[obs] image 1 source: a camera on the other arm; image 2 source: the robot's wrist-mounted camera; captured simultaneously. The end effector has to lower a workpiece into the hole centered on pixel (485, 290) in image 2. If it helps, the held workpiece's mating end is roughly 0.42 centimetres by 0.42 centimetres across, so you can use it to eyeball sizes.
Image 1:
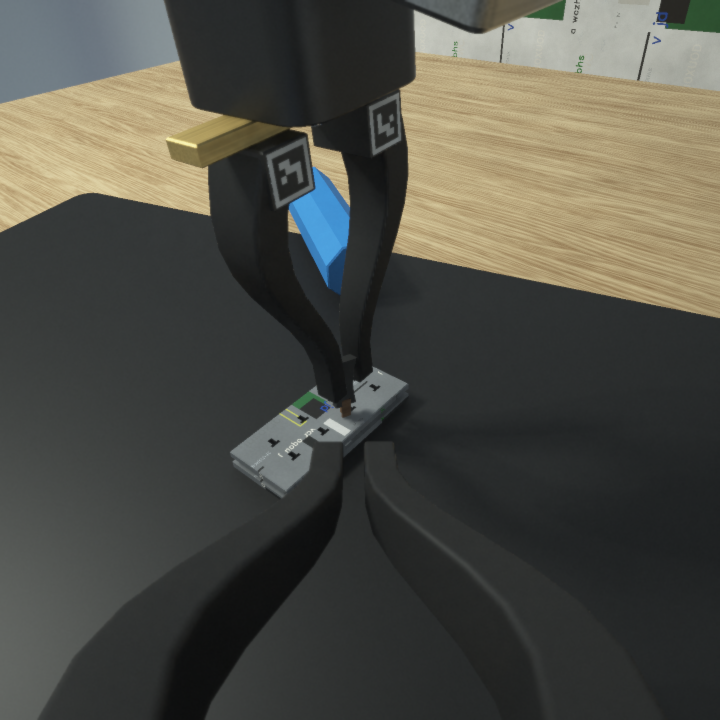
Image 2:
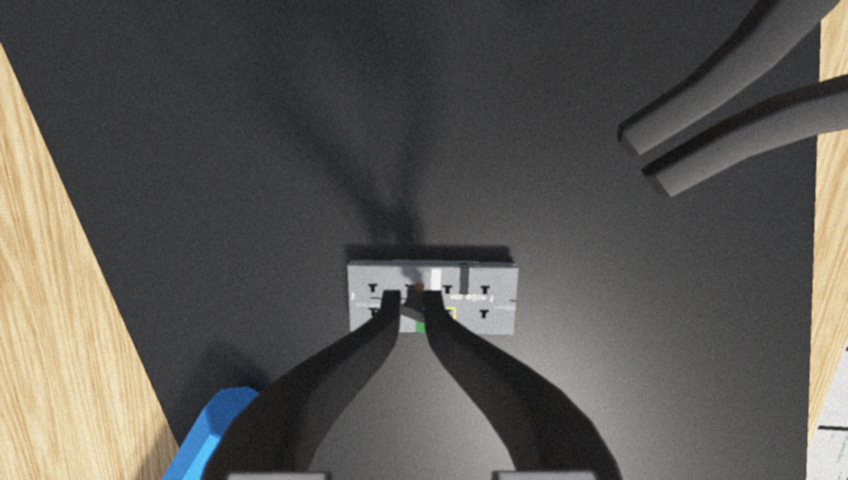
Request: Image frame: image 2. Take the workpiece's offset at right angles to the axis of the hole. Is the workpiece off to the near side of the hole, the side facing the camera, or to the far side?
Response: near
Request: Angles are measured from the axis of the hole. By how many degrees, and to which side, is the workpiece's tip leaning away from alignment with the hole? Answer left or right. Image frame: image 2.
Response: 4.5 degrees, right
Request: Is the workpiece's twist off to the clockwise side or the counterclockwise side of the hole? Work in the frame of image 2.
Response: clockwise
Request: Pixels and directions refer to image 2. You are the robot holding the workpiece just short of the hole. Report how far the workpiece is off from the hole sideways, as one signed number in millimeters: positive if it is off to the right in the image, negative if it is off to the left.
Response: -30 mm
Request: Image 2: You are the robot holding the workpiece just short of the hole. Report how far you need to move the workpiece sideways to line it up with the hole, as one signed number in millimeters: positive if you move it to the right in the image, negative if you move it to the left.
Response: +30 mm
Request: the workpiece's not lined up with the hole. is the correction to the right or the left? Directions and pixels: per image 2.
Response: to the right
